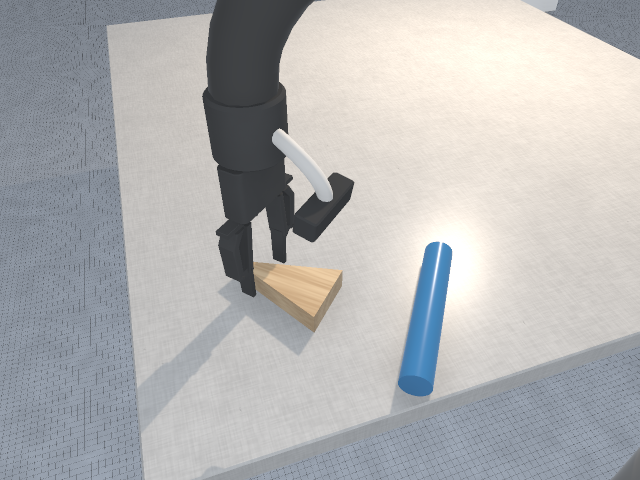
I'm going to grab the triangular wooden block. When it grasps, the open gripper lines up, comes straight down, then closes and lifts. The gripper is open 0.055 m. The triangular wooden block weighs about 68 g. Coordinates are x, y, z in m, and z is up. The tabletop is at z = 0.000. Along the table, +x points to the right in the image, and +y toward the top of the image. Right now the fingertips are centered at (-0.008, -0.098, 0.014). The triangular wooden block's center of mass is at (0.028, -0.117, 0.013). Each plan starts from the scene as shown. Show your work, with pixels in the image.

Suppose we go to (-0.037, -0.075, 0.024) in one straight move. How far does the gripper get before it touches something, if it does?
Path of the gripper's tip: (265, 276) to (240, 255)
Height above the table: 0.014 m to 0.024 m
Nothing is in the way.
Answer: All the way

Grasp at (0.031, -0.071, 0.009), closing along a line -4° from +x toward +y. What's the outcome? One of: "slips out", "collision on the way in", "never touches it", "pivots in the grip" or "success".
Open fingertips: (276, 261) and (322, 263)
Their height above the table: 0.009 m
Way in: clear.
Between the pads: nothing. They close 0.012 m to the side of it.
Answer: never touches it

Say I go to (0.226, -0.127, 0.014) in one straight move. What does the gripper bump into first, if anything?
Path of the gripper's tip: (265, 276) to (477, 294)
Height above the table: 0.014 m to 0.014 m
After 0.021 m, a finger hits the triangular wooden block at (274, 288).
Answer: The triangular wooden block

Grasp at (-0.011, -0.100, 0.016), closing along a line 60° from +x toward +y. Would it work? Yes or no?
Open fingertips: (247, 292) and (275, 261)
Their height above the table: 0.016 m
Way in: clear.
The fingers overlap it by 0.010 m from their tips.
Width at the pads: 0.026 m
Once gripped, the pads press on it about 15° from head-on.
Weight: about 68 g
Center of mass: (296, 289), 0.042 m horizontally from the middle of where it's gripped
The pads can hold that.
Answer: Yes

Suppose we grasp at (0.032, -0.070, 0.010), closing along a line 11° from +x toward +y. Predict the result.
Open fingertips: (277, 264) and (323, 258)
Their height above the table: 0.010 m
Way in: clear.
Between the pads: nothing. They close 0.008 m to the side of it.
Answer: The fingers miss it, and close on air.
